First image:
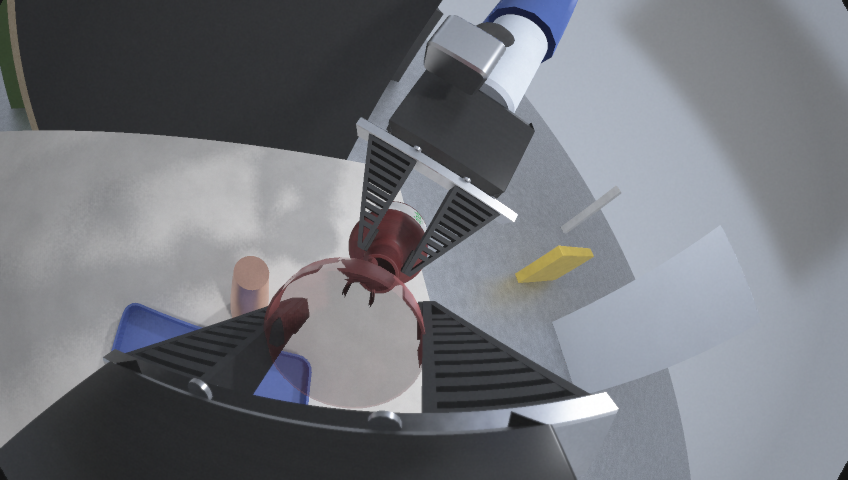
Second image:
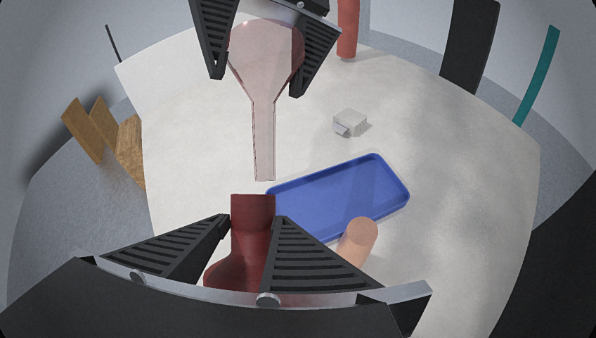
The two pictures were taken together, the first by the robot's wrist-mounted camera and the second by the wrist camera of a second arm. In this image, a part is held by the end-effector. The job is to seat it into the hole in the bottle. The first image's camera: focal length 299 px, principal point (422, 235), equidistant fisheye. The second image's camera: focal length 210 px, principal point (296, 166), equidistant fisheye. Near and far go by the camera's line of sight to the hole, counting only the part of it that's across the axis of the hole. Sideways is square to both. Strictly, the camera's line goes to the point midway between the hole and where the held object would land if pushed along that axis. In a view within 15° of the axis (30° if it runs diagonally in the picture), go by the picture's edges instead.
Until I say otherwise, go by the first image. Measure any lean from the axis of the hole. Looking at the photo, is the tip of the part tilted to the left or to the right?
To the left.

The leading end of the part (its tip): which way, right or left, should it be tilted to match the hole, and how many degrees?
Right, 3°

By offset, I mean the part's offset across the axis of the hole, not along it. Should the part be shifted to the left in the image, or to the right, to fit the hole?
It should be shifted to the right.

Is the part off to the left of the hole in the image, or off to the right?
It's off to the left.

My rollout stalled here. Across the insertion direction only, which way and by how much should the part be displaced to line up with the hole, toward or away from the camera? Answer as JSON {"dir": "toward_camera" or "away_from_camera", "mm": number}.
{"dir": "away_from_camera", "mm": 5.8}

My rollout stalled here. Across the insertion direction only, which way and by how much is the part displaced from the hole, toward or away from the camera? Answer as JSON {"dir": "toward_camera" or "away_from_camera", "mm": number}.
{"dir": "toward_camera", "mm": 5.8}

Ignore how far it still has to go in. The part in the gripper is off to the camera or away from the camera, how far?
To the camera, 5.8 mm.

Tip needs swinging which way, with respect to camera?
Toward the camera.

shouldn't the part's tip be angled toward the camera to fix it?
yes

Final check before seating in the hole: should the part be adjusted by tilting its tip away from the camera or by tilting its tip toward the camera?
It should be adjusted by tilting its tip 6° toward the camera.
